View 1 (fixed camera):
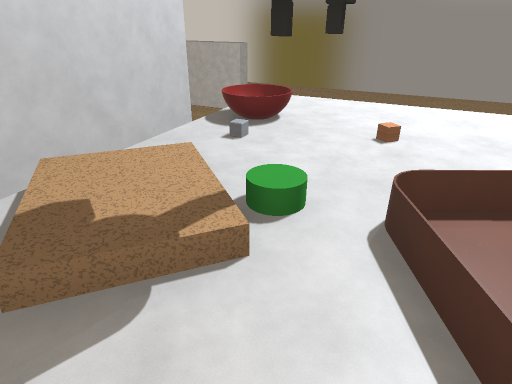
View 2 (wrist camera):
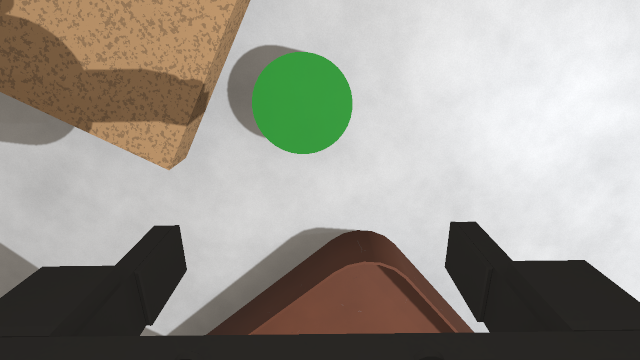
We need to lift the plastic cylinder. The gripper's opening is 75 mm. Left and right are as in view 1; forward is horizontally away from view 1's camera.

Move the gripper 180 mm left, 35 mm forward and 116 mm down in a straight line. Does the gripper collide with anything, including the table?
No
